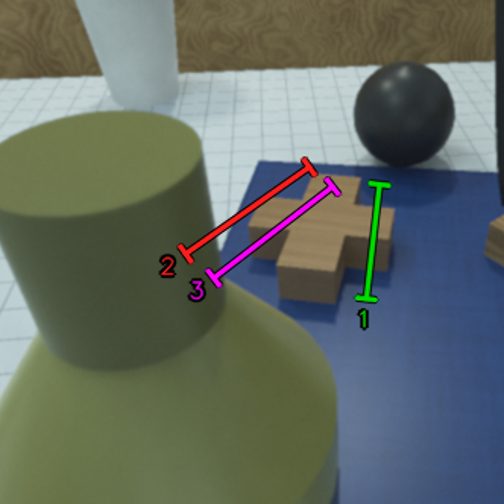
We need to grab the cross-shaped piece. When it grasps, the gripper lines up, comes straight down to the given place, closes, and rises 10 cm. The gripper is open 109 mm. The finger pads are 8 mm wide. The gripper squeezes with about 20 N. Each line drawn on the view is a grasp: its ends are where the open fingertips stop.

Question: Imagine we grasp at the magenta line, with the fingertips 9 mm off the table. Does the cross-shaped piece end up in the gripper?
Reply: Yes.
